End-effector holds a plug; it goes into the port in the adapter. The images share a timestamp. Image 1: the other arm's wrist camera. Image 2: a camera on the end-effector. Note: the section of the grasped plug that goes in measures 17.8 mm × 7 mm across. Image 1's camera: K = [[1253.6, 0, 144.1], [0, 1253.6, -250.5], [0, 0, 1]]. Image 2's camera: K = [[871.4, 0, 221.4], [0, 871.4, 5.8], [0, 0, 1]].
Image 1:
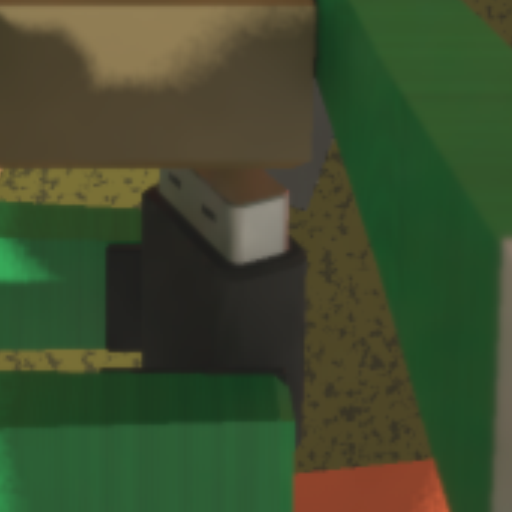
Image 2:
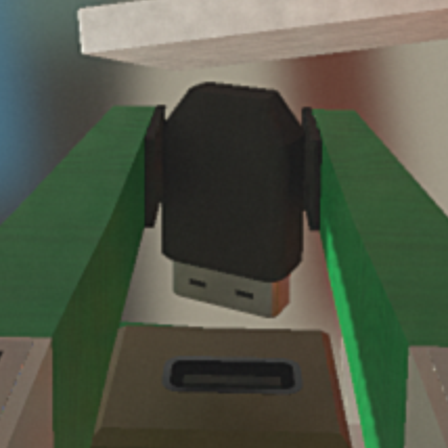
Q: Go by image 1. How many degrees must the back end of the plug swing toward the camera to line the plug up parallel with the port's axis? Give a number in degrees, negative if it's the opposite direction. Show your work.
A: Leading end at (221, 162)
20 mm back along its center line: (218, 338)
If it were straight, that would be at (219, 338)
The difference has a component of 0.4 px toward the camera
At about 5.64 px/mm, that's 0.4 / 5.64 = 0.1 mm
Its back end leans asin(0.1 / 20) = 0° that way
Answer: 0
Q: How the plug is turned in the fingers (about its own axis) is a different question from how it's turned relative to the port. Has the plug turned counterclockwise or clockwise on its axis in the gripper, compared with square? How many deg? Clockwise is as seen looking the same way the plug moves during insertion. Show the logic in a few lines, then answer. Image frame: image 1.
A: Across its leading end, its midline runs from (191, 169) to (249, 156)
Square in the fingers, that would run from (187, 162) to (254, 163)
So it's rolled about 25° clockwise
Answer: 25° clockwise
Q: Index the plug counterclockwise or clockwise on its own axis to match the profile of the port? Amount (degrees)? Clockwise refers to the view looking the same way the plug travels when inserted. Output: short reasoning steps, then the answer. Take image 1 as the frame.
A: Across its leading end, its midline runs from (191, 169) to (249, 156)
Matched to the port, that would run from (187, 162) to (254, 163)
So it's rolled about 25° clockwise
Answer: 25° counterclockwise
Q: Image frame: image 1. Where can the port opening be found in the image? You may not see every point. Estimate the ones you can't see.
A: (142, 91)
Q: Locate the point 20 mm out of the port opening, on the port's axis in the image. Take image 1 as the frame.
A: (142, 268)
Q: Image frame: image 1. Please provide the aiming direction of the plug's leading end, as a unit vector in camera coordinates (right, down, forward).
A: [0.00, -0.99, -0.14]
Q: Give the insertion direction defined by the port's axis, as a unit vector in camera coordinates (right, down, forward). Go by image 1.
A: [0.00, -0.99, -0.14]
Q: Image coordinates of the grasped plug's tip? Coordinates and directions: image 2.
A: (230, 297)
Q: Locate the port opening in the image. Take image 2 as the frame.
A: (232, 374)
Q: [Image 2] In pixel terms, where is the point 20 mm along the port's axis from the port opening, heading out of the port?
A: (234, 244)
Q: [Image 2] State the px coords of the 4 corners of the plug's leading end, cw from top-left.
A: (169, 294), (190, 276), (292, 300), (274, 321)
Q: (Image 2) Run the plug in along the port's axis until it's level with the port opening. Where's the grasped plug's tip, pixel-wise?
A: (229, 344)
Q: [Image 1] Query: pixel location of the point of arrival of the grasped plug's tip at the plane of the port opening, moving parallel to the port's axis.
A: (221, 92)
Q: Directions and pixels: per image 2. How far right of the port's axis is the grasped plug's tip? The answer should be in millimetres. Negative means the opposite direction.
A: -0.4
